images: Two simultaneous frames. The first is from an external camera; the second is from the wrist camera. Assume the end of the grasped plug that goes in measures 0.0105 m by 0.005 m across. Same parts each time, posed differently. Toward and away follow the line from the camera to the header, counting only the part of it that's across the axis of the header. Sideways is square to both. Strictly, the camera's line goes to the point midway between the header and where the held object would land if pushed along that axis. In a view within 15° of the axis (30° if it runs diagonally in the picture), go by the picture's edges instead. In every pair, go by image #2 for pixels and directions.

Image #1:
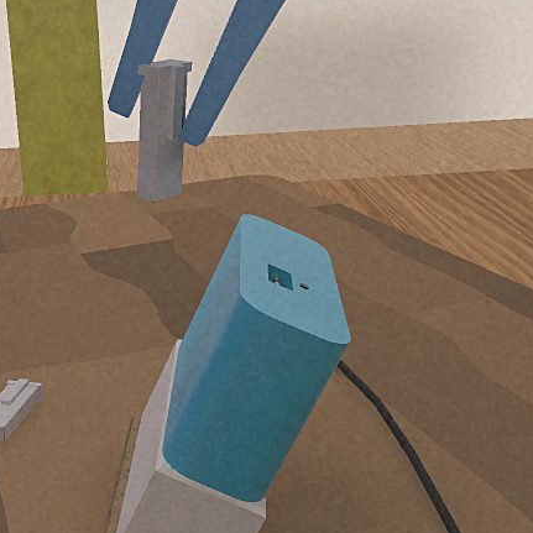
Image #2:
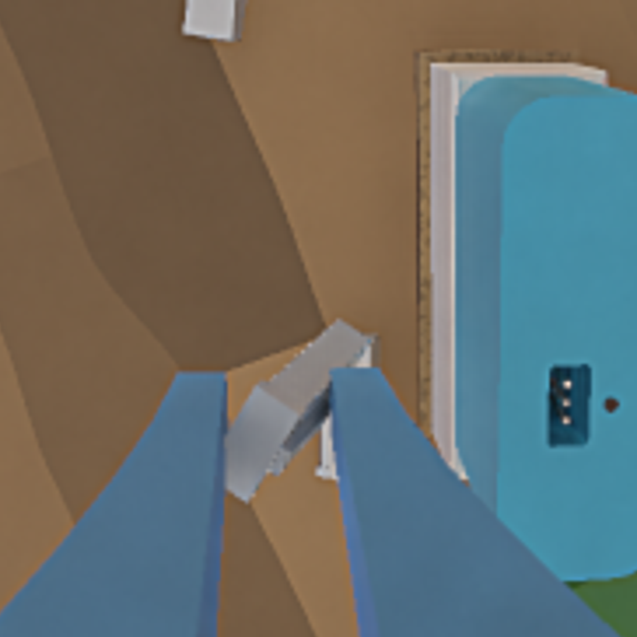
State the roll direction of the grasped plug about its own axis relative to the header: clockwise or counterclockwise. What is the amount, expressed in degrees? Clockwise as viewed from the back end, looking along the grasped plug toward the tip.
32 degrees clockwise
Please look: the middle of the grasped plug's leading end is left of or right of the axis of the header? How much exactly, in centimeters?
2.44 cm left
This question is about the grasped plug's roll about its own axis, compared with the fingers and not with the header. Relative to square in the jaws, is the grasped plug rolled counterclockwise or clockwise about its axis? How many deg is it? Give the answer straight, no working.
31 degrees clockwise
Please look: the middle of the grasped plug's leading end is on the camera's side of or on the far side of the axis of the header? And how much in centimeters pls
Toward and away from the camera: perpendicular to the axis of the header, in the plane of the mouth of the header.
2.03 cm to the camera's side
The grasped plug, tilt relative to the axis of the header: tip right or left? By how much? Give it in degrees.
19 degrees right
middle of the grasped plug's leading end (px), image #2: (334, 362)
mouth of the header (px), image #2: (569, 406)
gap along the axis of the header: 0.39 cm

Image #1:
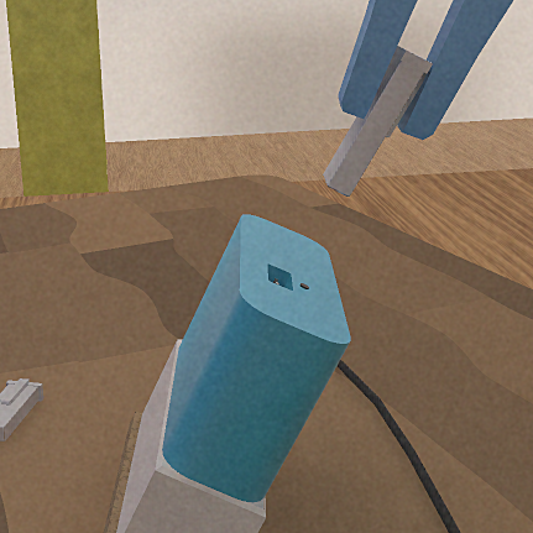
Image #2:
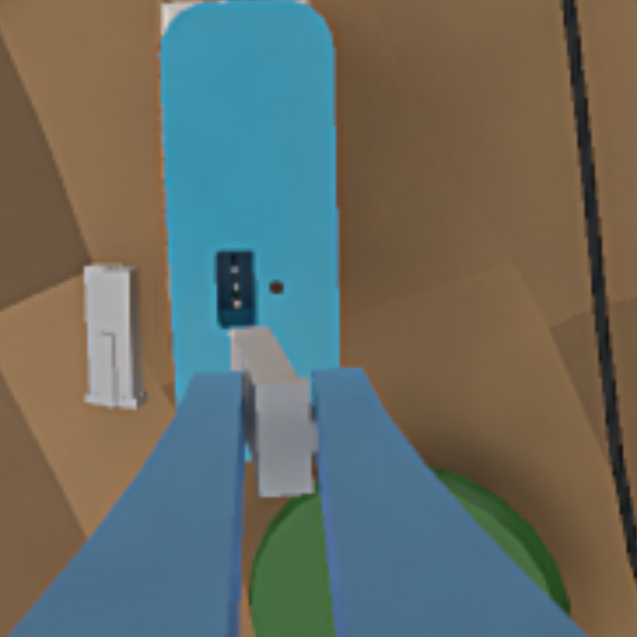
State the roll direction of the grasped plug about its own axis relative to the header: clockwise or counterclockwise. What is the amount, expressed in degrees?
0 degrees
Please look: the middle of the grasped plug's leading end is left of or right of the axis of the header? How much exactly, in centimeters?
0.09 cm right
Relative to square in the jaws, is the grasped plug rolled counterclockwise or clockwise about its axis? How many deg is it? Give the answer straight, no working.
0 degrees
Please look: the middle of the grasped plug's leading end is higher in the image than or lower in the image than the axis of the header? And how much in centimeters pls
0.49 cm lower
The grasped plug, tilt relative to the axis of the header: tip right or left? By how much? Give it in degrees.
4 degrees left
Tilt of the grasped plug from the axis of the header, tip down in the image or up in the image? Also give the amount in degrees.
1 degree down
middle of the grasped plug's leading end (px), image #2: (251, 368)
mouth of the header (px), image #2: (236, 289)
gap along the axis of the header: 2.38 cm

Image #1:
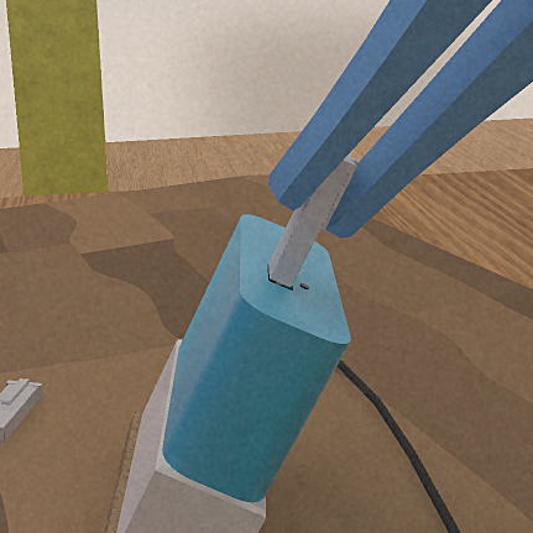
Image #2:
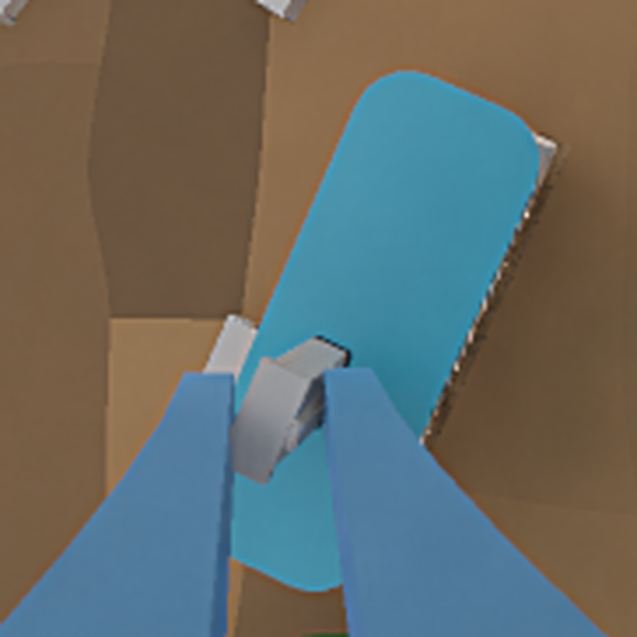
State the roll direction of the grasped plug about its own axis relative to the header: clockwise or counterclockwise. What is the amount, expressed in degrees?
0 degrees
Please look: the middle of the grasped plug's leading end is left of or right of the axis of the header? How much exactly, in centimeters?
0.03 cm left
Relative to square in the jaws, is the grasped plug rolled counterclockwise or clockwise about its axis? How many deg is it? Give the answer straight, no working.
26 degrees clockwise
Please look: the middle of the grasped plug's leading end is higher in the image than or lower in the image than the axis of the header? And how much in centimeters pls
0.01 cm higher
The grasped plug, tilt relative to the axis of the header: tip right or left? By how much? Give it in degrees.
0 degrees
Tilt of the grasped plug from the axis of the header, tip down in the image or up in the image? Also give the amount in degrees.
0 degrees
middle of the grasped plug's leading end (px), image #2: (313, 382)
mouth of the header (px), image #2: (315, 383)
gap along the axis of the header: 0.02 cm

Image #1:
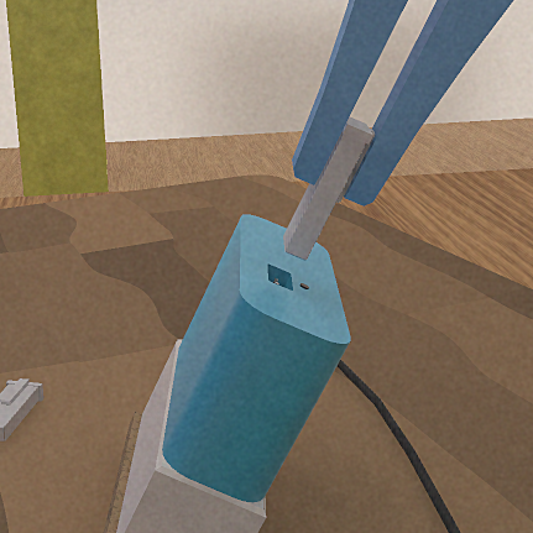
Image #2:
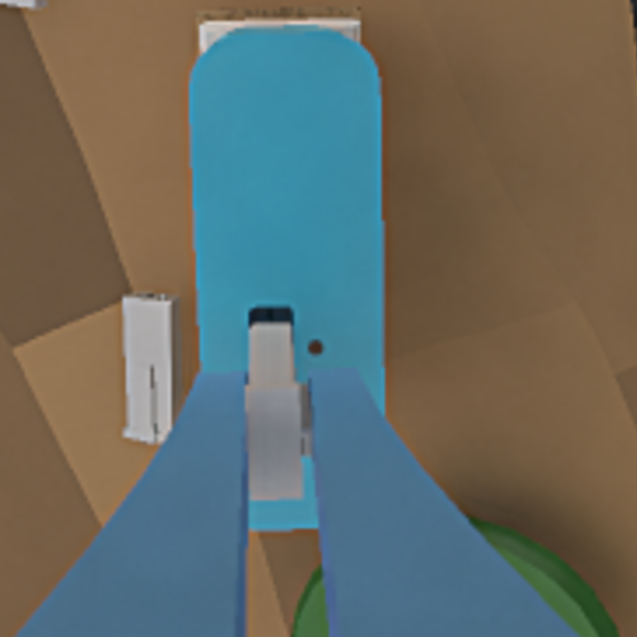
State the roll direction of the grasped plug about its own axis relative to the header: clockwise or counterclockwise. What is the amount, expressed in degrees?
0 degrees
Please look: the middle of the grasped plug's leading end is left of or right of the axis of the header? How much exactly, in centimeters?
0.00 cm
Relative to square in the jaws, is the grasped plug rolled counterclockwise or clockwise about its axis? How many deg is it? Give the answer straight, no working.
0 degrees
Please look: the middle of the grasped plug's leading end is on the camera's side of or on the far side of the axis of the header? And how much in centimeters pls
0.00 cm
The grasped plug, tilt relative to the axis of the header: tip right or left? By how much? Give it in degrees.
0 degrees
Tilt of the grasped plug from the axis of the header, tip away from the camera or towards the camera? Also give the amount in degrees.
0 degrees
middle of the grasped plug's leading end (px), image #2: (272, 364)
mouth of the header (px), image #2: (272, 348)
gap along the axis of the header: 0.70 cm

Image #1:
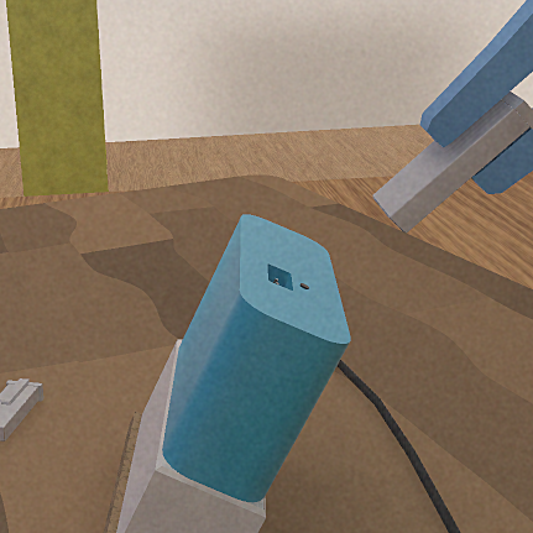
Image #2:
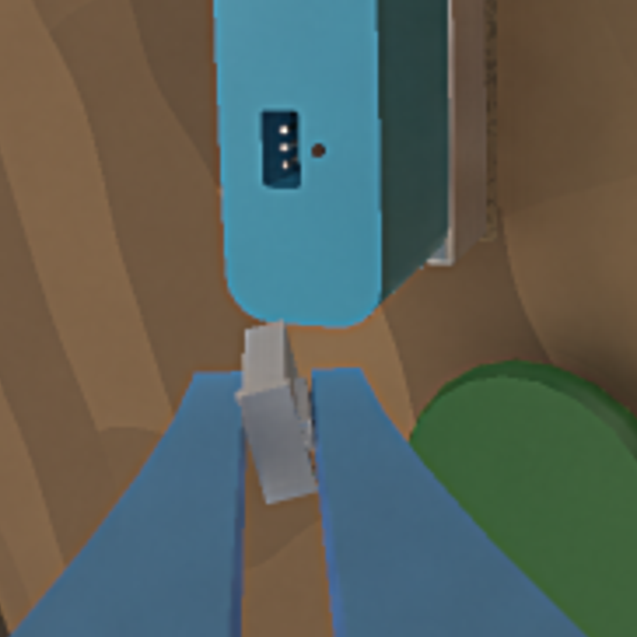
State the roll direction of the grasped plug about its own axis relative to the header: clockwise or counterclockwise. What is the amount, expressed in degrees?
13 degrees counterclockwise
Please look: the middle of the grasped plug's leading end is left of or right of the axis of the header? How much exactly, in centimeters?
0.91 cm right
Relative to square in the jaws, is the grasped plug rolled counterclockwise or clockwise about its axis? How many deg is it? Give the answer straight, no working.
13 degrees counterclockwise
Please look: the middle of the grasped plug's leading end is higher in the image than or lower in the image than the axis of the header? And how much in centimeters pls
2.21 cm lower
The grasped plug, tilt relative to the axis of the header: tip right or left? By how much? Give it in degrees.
22 degrees left
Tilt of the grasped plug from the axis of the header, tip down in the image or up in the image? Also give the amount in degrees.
3 degrees down
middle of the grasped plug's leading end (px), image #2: (275, 363)
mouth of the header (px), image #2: (280, 149)
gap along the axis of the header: 2.60 cm
